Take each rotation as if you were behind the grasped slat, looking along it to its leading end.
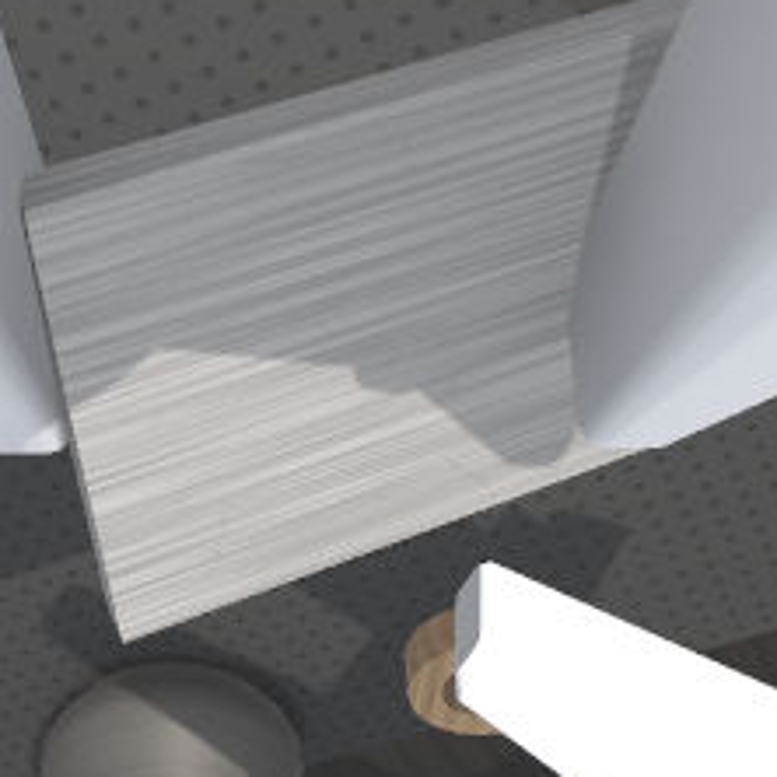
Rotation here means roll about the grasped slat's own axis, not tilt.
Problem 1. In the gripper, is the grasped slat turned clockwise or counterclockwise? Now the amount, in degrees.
counterclockwise, 22°
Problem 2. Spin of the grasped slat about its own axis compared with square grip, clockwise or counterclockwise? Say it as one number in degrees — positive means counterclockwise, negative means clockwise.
22
